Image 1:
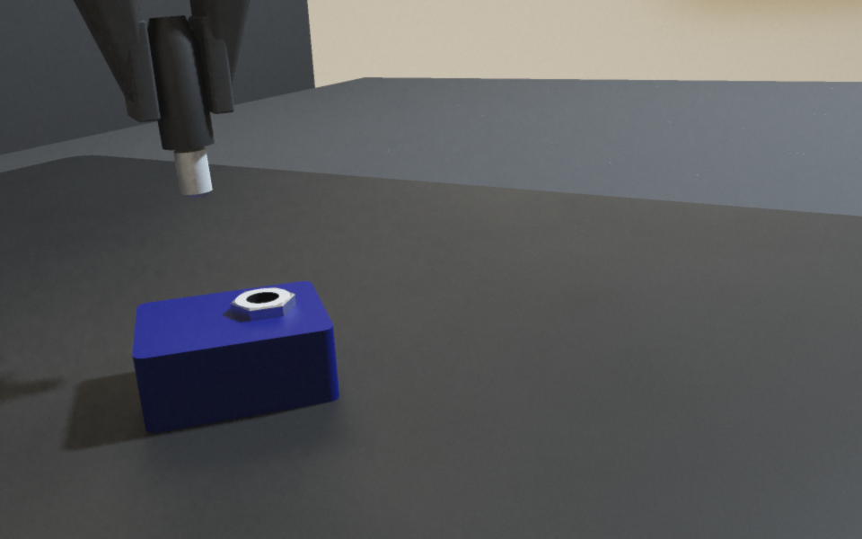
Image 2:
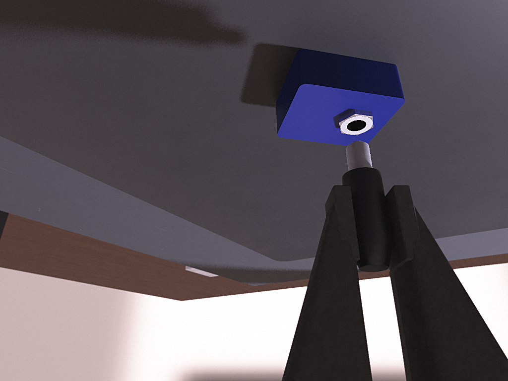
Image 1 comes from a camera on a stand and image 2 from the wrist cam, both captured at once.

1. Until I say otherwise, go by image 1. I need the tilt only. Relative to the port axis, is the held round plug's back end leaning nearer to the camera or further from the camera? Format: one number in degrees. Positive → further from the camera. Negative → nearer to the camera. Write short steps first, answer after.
If it were straight, the held round plug would be seen about 78° from end-on
It's seen about 79° from end-on
Its back end leans 79 - 78 = 1° further from the camera, so its leading end points nearer to the camera
So: 1
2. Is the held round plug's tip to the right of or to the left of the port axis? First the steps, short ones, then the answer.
Leading end at (197, 195), port at (262, 297)
Gap along the axis ≈ 25.2 mm
Pushed straight in, it lands at (209, 281)
Its miss has a component of 51.0 px to the left
Scale that way ≈ 3.71 px/mm
Offset = 51.0 / 3.71 = 13.7 mm
So: left
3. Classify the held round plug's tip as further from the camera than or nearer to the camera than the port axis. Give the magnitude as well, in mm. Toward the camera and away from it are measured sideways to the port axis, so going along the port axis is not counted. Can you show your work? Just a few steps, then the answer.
Image 1: leading end at (197, 195), port at (262, 297)
Image 2: leading end at (356, 145), port at (356, 125)
Let g be the gap along the axis, d the offset away from image 1's camera, and s the offset to the right in image 1
s ≈ -13.8 mm
In image 1 it looks 30.1 mm out along the axis: 0.94 g + 0.34 d + 0.01 s = 30.1
In image 2 it looks 7.3 mm out along the axis: 0.82 g - 0.48 d + 0.31 s = 7.3
Solving: g = 25.3 mm, d = 19.1 mm
So: further, 19.1 mm
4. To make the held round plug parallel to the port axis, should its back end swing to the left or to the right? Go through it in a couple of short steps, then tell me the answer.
Leading end at (197, 195)
30 mm back along its center line: (178, 85)
If it were straight, that would be at (181, 85)
The difference has a component of 3.4 px to the left
At about 3.91 px/mm, that's 3.4 / 3.91 = 0.9 mm
Its back end leans asin(0.9 / 30) = 2° that way, so its leading end points to the right
So: right
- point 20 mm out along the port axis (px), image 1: (254, 226)
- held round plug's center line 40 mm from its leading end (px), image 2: (370, 245)
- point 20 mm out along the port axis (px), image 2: (362, 162)
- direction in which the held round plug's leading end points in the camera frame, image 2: [0.02, -0.88, 0.47]
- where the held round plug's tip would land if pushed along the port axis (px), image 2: (349, 93)
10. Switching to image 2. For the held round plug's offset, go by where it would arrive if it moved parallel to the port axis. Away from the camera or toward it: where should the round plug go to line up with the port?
Away from it
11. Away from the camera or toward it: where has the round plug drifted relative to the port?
Toward it
